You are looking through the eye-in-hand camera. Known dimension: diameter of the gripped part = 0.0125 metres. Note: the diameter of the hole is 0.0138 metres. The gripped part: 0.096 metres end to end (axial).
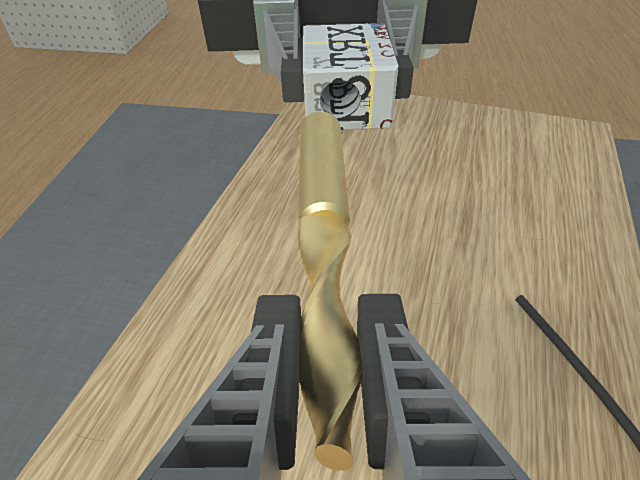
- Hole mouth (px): (340, 99)
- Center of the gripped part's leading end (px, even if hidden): (320, 127)
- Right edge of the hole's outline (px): (360, 97)
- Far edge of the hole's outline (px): (341, 118)
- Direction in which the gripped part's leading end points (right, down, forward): [-0.02, -0.71, 0.70]
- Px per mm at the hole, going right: 3.0
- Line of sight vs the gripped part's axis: 32 degrees
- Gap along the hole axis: 18 mm
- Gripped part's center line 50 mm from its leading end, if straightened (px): (325, 245)
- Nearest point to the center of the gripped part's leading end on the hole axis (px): (343, 128)
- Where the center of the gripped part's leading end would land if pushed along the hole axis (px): (318, 99)
